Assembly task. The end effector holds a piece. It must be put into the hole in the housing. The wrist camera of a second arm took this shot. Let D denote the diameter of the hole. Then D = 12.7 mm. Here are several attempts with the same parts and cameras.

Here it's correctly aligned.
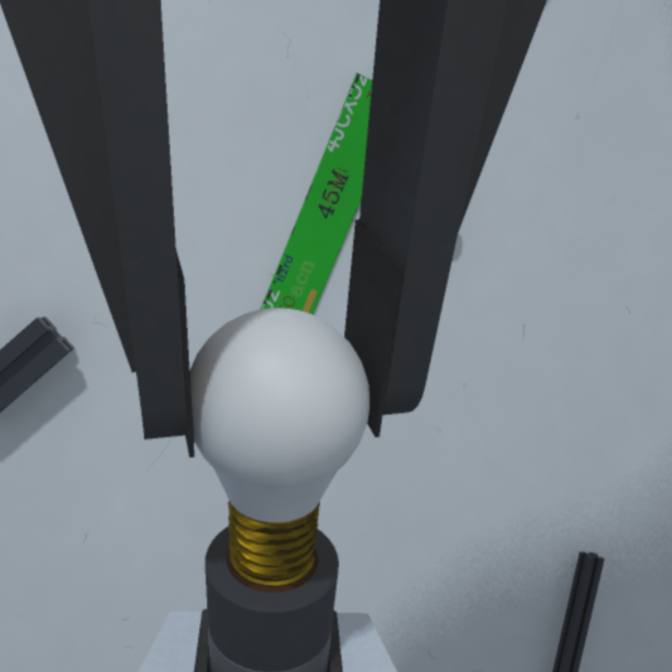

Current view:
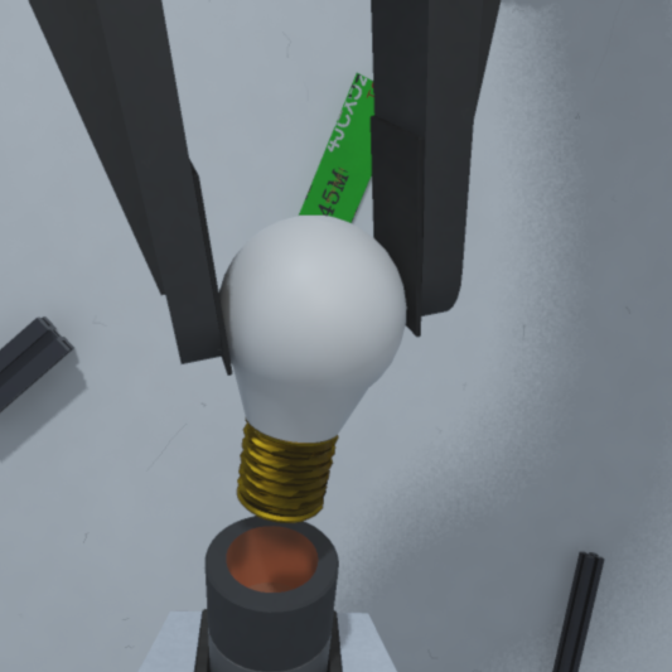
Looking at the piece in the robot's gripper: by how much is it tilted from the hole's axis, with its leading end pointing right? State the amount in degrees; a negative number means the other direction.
-6.3

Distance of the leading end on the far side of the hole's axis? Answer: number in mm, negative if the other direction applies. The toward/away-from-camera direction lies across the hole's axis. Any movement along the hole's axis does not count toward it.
1.6

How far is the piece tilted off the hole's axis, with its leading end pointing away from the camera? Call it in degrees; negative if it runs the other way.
-6.9
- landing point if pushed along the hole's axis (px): [277, 549]

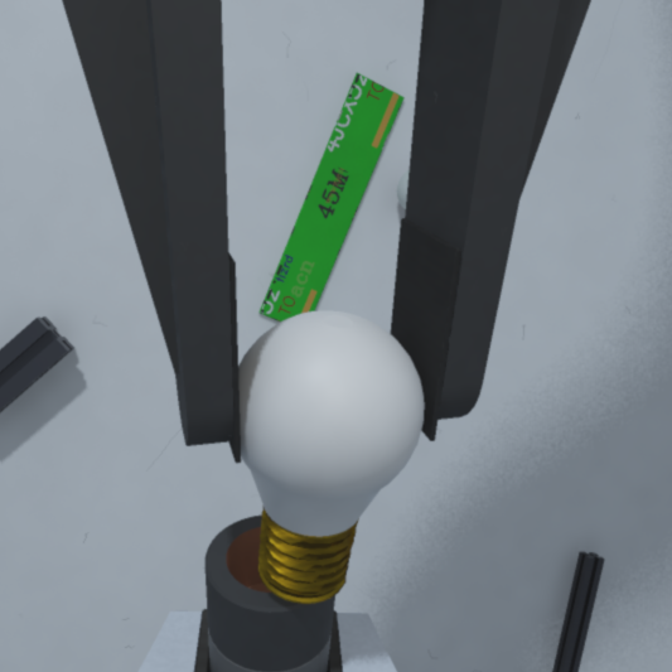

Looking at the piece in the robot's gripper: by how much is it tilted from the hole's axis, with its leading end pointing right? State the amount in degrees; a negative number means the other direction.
-3.0

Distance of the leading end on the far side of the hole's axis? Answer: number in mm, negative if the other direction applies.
-4.1

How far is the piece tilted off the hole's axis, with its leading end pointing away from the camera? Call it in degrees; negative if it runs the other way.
-0.9
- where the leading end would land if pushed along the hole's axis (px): [301, 581]

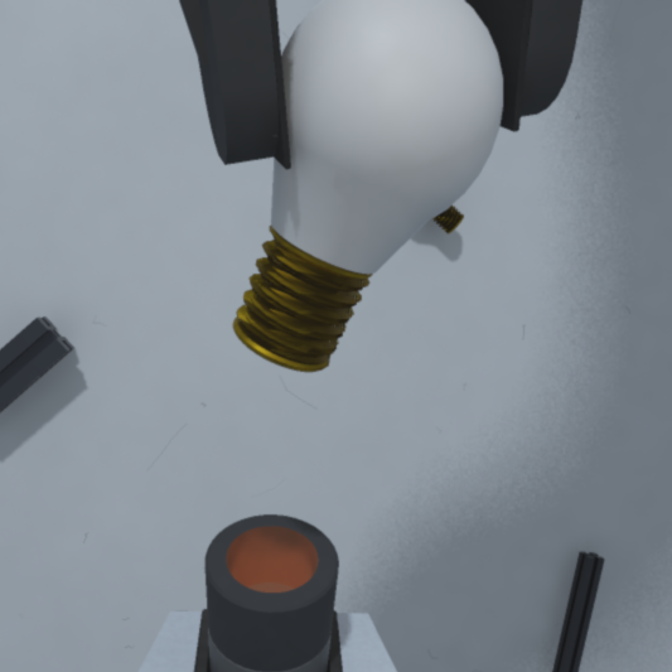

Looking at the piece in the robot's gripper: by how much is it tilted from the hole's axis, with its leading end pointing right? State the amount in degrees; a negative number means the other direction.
-20.8

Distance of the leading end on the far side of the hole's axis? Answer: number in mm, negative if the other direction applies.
1.5

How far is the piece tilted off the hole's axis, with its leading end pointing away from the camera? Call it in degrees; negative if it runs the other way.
-4.8
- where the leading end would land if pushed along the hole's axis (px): [273, 549]

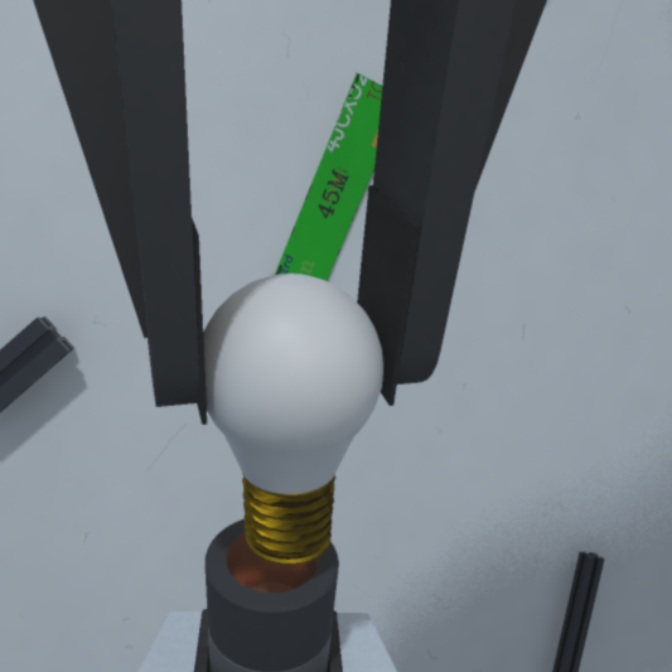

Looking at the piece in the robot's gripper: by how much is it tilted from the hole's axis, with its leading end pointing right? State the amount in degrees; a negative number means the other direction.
1.7

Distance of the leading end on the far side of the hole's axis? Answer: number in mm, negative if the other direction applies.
0.5

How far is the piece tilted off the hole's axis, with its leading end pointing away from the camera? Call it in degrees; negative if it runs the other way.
-2.6
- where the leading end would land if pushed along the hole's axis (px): [287, 555]

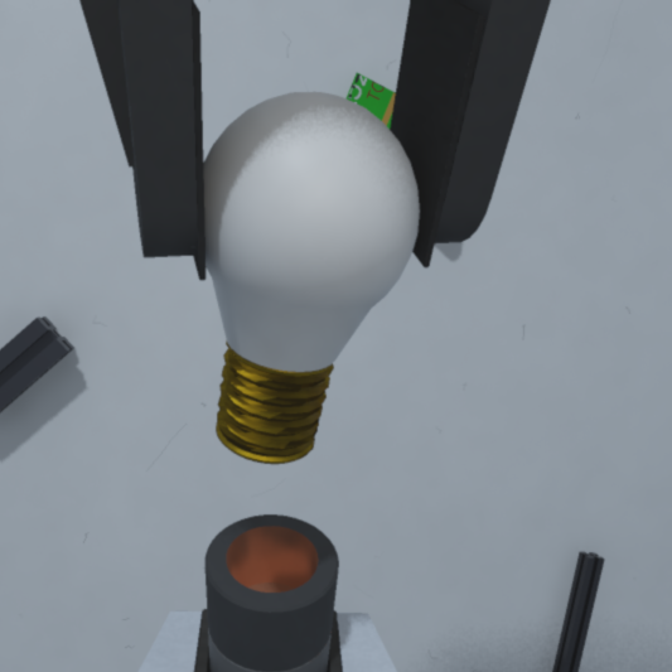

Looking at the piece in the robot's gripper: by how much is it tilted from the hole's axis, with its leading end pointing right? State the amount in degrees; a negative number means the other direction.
-7.9

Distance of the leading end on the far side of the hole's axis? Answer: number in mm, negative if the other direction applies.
-1.9

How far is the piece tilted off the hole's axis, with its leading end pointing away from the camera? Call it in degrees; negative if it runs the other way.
-1.8
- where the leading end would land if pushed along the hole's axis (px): [262, 567]

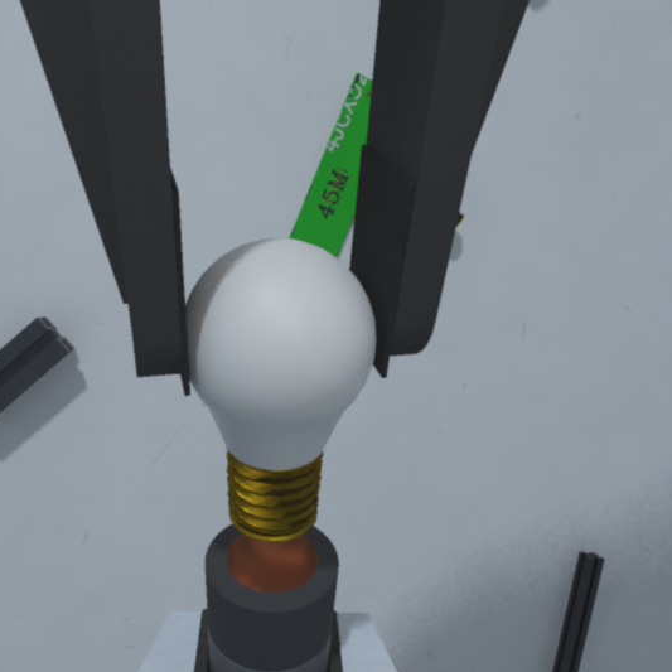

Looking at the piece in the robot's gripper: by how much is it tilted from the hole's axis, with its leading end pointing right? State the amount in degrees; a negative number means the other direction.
0.1

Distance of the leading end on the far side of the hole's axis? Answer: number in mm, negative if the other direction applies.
0.3

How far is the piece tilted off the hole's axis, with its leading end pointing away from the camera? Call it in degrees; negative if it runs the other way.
-0.1
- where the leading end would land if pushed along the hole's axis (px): [271, 555]

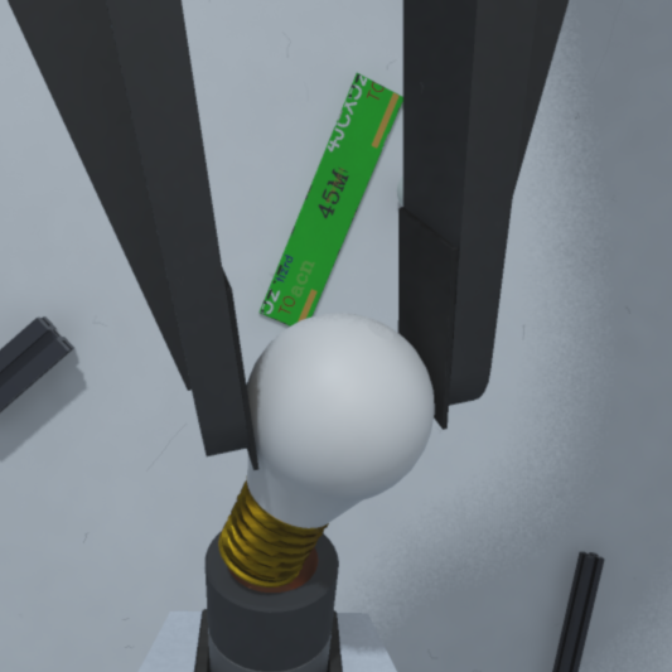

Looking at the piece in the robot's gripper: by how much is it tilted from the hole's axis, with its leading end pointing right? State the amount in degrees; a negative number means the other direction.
-20.1

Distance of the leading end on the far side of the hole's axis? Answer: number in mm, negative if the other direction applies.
-1.7

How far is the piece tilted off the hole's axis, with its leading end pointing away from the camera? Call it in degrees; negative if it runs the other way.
1.2
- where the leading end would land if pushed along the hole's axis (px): [258, 566]
